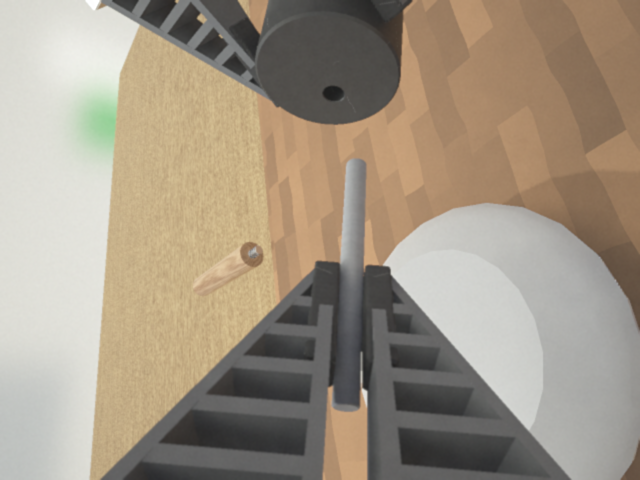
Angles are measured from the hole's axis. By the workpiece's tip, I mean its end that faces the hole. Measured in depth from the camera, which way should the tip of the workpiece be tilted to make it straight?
Toward the camera

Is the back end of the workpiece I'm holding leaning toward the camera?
Yes.

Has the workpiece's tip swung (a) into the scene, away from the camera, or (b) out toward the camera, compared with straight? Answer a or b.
a

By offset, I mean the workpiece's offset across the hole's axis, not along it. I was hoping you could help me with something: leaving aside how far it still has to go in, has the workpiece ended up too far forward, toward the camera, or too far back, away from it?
back

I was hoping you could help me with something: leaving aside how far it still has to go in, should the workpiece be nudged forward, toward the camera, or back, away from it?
forward

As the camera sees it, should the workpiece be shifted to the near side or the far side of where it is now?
the near side

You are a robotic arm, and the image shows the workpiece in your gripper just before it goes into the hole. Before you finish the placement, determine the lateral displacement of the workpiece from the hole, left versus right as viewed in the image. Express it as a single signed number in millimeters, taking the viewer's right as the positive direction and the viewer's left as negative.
+8 mm

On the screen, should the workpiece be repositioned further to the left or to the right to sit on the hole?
It should be repositioned further to the left.
